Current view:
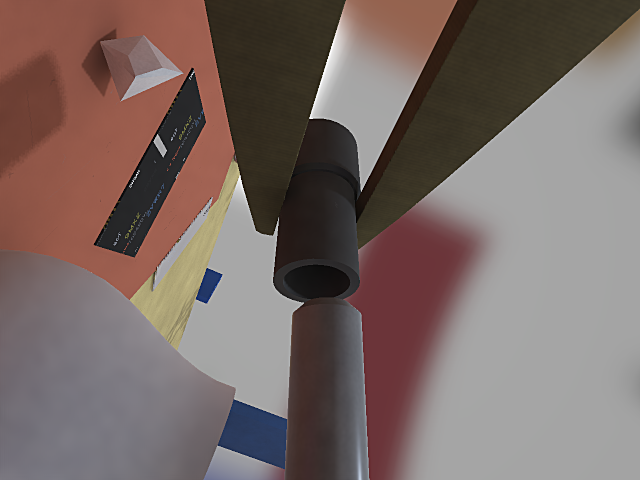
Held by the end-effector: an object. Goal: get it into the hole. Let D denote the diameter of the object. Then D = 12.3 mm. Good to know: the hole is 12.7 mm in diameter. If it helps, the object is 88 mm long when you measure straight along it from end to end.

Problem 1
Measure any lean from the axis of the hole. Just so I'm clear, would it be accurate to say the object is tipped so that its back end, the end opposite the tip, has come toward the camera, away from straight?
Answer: No

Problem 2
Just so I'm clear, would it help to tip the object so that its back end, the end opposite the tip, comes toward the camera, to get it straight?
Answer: Yes

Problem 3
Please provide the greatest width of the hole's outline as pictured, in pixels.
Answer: 67 px

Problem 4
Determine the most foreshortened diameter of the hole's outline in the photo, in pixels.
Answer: 35 px

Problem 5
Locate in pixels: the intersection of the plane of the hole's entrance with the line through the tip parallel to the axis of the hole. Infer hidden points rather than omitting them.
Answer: (326, 282)

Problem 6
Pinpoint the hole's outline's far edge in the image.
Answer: (316, 299)

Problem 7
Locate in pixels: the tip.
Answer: (326, 305)

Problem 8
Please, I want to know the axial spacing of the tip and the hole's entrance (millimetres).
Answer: 4.9 mm

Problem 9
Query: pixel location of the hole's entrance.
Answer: (316, 283)

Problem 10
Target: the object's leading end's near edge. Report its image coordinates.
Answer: (327, 297)

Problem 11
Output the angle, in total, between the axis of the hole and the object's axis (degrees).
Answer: 7°
